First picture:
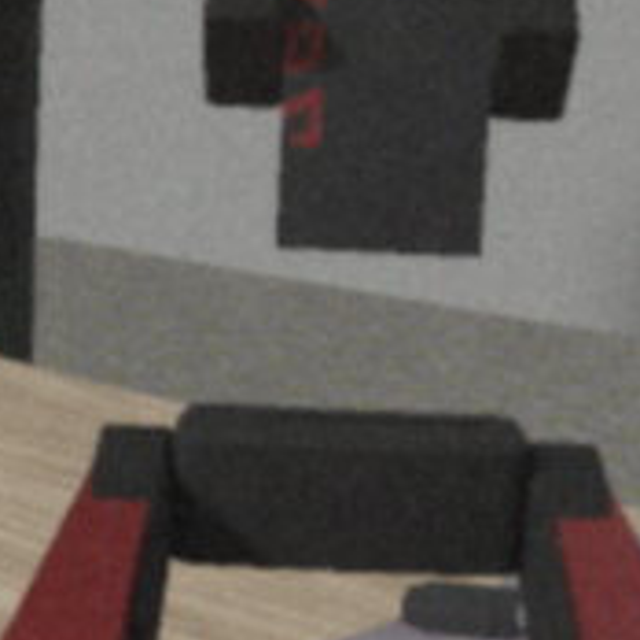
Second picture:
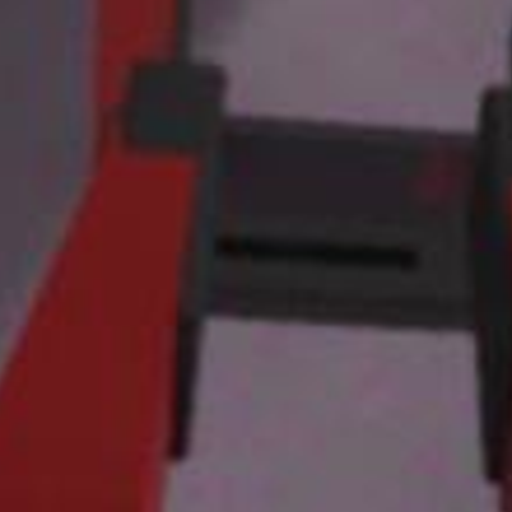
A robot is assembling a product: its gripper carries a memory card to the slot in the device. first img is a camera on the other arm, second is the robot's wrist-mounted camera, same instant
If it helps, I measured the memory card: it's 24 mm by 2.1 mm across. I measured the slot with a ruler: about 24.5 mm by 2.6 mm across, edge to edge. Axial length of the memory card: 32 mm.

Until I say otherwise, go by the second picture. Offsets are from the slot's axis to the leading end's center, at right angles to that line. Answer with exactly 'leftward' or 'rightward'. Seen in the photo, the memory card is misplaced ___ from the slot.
rightward
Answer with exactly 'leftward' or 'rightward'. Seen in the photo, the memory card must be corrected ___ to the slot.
leftward
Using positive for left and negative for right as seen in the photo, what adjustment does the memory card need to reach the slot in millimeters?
+1.8 mm
